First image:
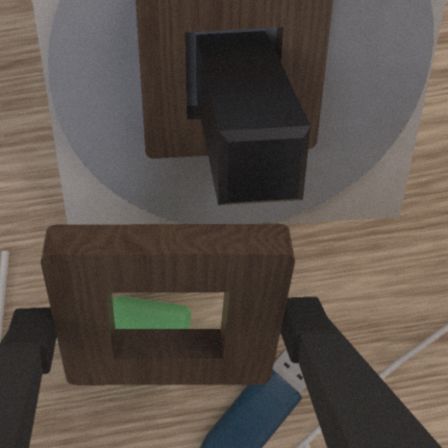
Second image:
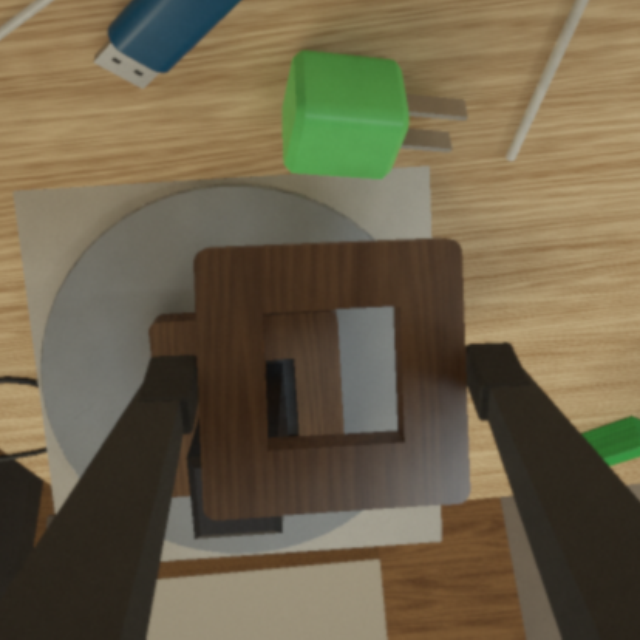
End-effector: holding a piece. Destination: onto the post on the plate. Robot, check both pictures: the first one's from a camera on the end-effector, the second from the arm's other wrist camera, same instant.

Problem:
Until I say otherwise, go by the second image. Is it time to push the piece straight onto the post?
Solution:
No. Tilt the piece's rear end 2.1° left and 9.6° away from the camera, pivoting on its leading end. Move the piece 20 mm left and 37 mm away from the camera. Then guide it straight on.
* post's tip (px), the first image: [264, 171]
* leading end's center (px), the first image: [167, 297]
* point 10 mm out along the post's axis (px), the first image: [271, 195]
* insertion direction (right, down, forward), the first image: [-0.05, -0.58, 0.81]
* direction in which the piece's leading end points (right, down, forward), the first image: [0.00, -0.70, 0.71]
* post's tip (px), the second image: [234, 500]
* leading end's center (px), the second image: [330, 369]
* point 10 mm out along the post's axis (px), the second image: [230, 523]
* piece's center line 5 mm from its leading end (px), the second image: [332, 373]
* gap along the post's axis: 6 mm
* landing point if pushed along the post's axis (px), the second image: [329, 359]
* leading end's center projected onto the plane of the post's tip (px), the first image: [166, 281]

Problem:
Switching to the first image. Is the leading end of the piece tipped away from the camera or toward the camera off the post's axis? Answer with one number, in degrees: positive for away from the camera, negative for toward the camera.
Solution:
-8.7
